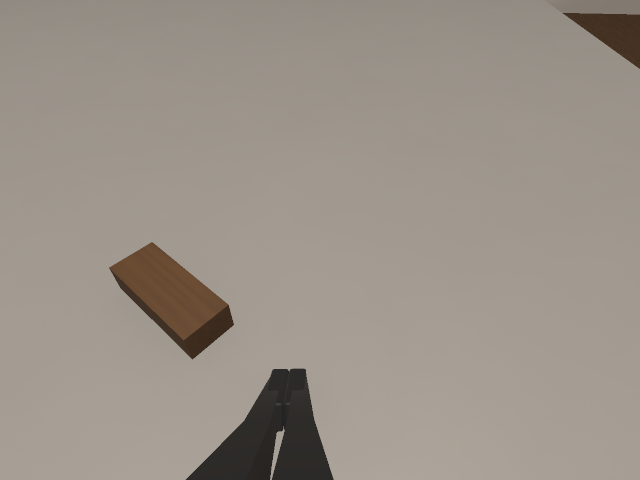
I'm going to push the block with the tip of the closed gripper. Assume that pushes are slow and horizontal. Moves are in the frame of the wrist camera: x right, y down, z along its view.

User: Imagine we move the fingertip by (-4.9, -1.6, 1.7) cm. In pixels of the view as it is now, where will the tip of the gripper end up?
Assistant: (175, 326)

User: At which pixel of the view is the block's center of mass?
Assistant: (170, 295)

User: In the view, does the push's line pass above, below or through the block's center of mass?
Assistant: Below it

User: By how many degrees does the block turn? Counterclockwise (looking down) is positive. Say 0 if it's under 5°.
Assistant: -17
